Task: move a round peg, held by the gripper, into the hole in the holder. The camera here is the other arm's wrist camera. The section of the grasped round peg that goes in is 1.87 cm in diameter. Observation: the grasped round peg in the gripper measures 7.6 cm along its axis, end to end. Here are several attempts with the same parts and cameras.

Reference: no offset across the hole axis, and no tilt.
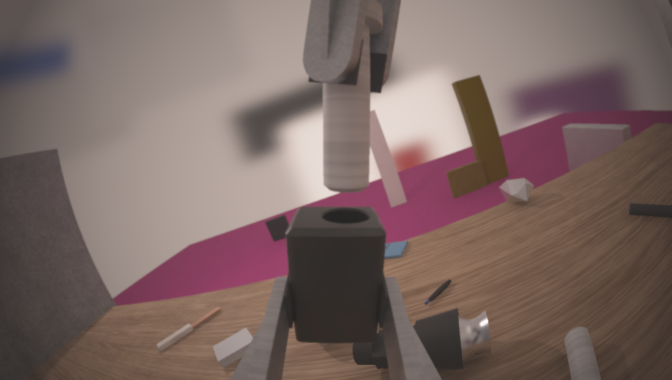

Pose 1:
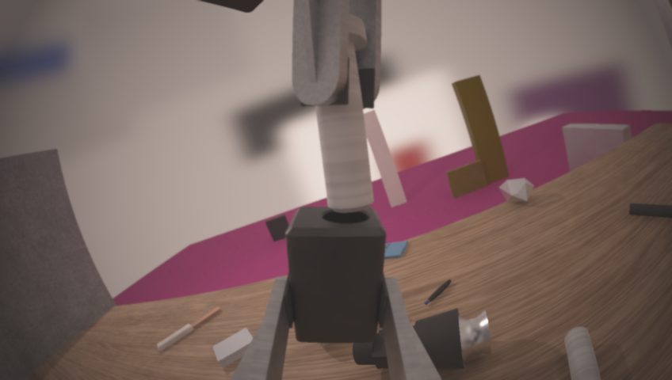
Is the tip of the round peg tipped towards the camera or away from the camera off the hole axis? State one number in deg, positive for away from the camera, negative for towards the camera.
-3
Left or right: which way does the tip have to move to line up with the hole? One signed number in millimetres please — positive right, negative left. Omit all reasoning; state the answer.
-2.2
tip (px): (351, 207)
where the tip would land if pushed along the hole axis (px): (351, 216)

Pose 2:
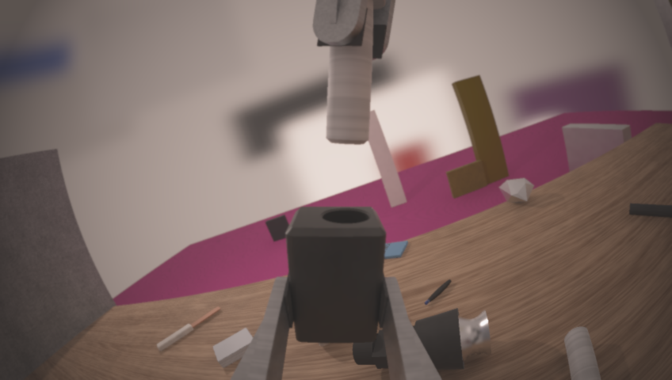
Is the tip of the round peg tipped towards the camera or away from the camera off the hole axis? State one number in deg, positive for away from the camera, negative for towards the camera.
1
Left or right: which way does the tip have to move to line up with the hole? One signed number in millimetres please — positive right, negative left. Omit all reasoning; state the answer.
-0.3
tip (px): (347, 143)
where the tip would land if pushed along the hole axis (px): (346, 208)

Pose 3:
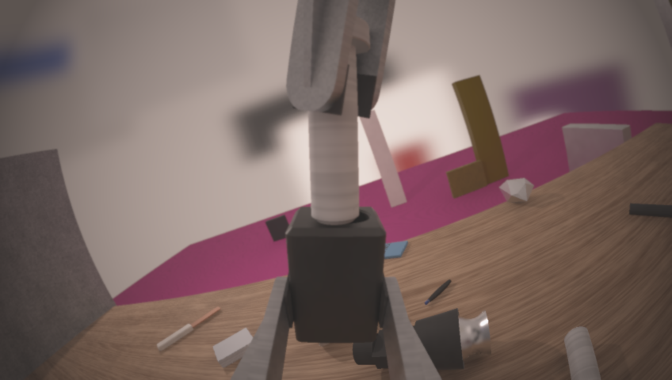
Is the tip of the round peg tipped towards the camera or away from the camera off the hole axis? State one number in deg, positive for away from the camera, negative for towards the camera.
-2
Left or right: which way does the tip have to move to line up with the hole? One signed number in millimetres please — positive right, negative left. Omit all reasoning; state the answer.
4.2
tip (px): (335, 218)
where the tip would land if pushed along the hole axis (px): (335, 220)

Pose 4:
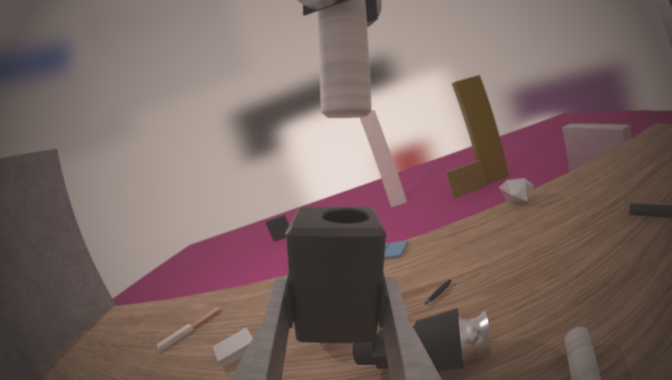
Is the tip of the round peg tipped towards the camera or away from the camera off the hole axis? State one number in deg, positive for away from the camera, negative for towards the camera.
-1
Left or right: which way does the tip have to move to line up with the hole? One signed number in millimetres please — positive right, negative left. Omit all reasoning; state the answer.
-0.1
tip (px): (346, 116)
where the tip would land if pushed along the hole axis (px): (345, 220)

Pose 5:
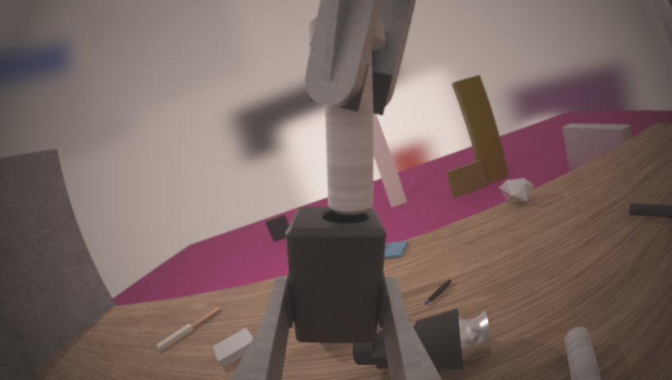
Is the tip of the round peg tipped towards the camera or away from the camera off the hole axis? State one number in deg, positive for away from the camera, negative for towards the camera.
2
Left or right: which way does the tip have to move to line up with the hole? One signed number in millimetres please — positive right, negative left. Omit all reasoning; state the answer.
-2.0
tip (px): (350, 208)
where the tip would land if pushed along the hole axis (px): (350, 214)

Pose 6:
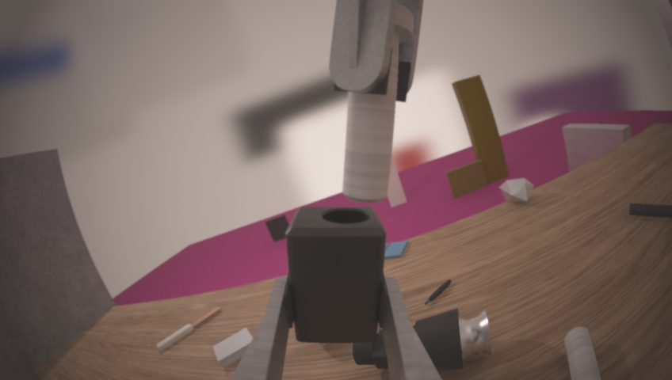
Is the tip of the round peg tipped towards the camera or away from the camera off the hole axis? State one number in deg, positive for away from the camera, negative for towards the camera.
2
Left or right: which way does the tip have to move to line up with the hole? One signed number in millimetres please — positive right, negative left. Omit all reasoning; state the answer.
-7.6
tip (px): (364, 197)
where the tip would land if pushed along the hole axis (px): (364, 215)

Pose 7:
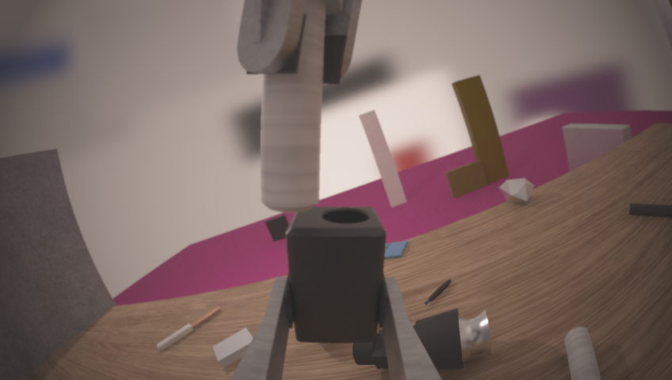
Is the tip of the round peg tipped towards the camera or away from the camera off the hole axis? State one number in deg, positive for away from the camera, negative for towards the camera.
-2
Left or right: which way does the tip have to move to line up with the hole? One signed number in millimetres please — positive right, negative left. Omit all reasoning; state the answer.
20.2
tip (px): (290, 206)
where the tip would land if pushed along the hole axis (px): (292, 236)
